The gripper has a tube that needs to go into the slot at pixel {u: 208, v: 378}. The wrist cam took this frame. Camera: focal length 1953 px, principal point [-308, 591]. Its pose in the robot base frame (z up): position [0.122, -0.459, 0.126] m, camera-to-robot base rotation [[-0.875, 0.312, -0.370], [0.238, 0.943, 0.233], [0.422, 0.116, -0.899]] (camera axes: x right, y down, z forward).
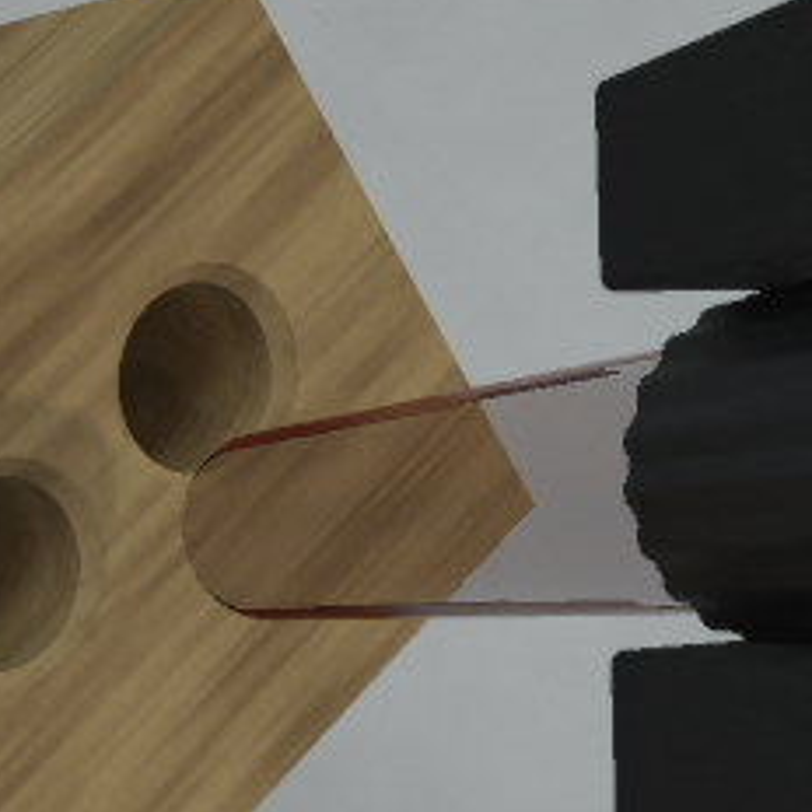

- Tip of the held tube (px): [259, 527]
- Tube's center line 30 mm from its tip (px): [694, 479]
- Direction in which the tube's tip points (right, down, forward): [-0.21, 0.02, 0.98]
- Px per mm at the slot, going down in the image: 19.4
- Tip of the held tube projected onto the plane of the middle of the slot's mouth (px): [176, 516]
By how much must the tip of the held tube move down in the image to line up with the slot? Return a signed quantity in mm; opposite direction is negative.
-7.2
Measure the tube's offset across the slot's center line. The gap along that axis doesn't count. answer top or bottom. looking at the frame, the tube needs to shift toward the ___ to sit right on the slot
top
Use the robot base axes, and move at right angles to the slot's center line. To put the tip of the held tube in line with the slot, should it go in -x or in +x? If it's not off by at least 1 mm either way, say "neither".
-x
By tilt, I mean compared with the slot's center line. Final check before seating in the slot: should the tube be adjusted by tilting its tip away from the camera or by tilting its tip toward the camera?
It should be adjusted by tilting its tip 13.2° toward the camera.
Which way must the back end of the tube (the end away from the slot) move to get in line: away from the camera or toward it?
Away from the camera
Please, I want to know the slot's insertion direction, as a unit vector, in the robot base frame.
[0.00, 0.00, -1.00]
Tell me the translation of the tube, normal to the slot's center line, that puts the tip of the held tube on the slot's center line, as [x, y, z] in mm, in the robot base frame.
[-3.6, -6.4, 0.0]
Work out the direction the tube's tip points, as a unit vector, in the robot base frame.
[-0.17, 0.20, -0.97]
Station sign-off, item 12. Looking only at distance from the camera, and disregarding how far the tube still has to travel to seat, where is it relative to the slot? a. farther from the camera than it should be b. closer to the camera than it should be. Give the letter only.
b
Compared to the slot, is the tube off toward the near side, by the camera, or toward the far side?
Toward the near side, 1.2 mm.
